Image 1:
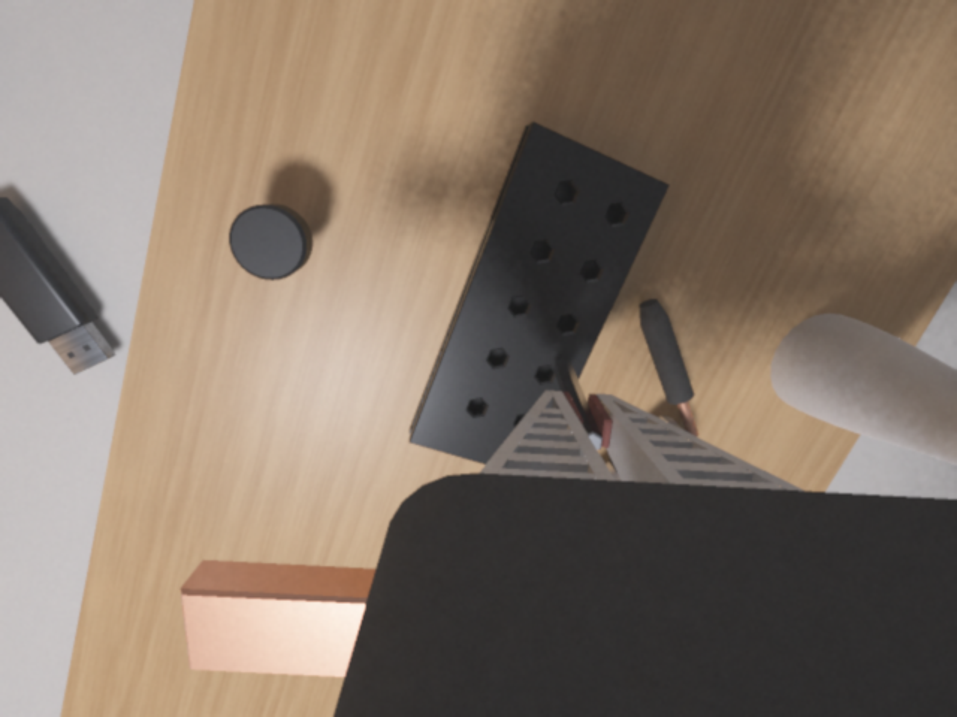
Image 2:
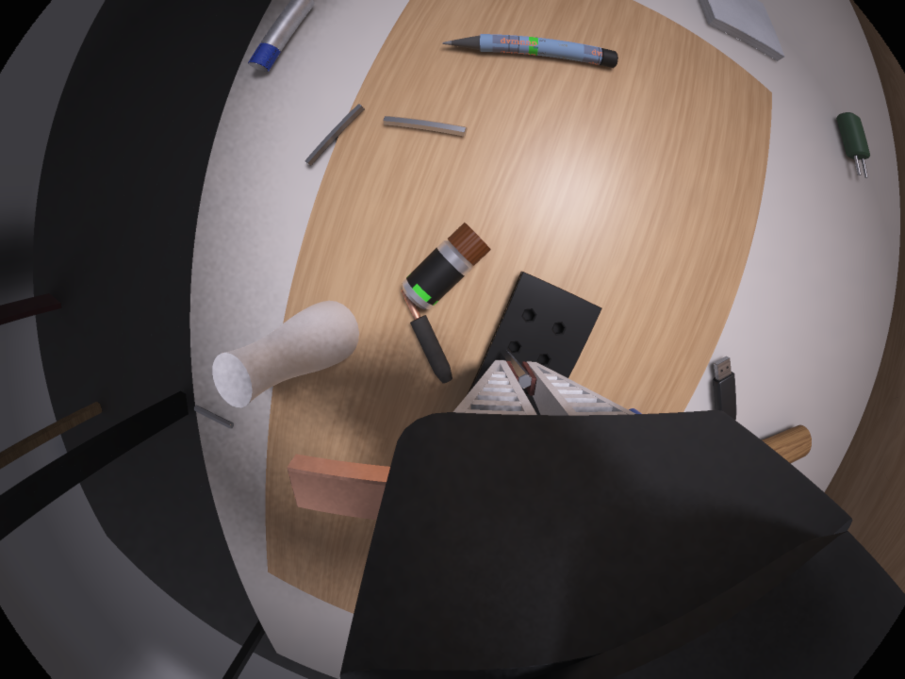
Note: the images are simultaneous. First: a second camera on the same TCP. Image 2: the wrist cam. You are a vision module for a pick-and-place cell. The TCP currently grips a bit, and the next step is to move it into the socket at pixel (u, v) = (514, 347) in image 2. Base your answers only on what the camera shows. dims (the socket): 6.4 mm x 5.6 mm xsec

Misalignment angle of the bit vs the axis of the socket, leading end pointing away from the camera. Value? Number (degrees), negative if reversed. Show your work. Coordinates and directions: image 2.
Leading end at [505, 355]
30 mm back along its center line: [516, 369]
If it were straight, that would be at [507, 374]
The difference has a component of 3.1 px closer to the camera
At about 2.19 px/mm, that's 3.1 / 2.19 = 1.4 mm
Its tail end leans asin(1.4 / 30) = 3° that way, so its leading end points farther from the camera
Answer: +3
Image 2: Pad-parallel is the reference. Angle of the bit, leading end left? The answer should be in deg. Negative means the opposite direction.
0
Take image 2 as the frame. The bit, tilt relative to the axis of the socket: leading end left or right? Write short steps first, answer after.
Leading end at [505, 355]
30 mm back along its center line: [516, 369]
If it were straight, that would be at [507, 374]
The difference has a component of 9.6 px right
At about 2.32 px/mm, that's 9.6 / 2.32 = 4.1 mm
Its tail end leans asin(4.1 / 30) = 8° that way, so its leading end points left
Answer: left
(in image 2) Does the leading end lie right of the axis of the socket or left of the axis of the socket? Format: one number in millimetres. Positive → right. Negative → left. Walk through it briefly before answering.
Leading end at [505, 355], socket at [514, 347]
Gap along the axis ≈ 1.9 mm
Pushed straight in, it lands at [504, 354]
Its miss has a component of 10.8 px left
Scale that way ≈ 1.91 px/mm
Offset = 10.8 / 1.91 = 5.7 mm
Answer: -5.7
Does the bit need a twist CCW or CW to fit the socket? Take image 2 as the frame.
It needs an 18° twist CW.
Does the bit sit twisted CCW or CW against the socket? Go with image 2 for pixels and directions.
It sits twisted 18° CCW.
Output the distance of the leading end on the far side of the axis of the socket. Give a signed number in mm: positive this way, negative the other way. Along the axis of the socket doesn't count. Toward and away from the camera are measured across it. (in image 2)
+2.6
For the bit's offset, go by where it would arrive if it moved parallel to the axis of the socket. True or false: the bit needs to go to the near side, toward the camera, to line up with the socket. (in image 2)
True
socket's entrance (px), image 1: [545, 374]
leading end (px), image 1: [562, 365]
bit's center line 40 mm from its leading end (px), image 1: [585, 427]
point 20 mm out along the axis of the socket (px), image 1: [561, 398]
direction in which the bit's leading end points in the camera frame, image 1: [0.00, -0.38, 0.92]
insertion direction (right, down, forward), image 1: [-0.12, -0.31, 0.94]
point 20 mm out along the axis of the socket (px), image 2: [517, 358]
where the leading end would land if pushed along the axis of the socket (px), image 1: [560, 363]
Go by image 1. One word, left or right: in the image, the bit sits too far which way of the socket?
right
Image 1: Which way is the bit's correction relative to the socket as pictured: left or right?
Left
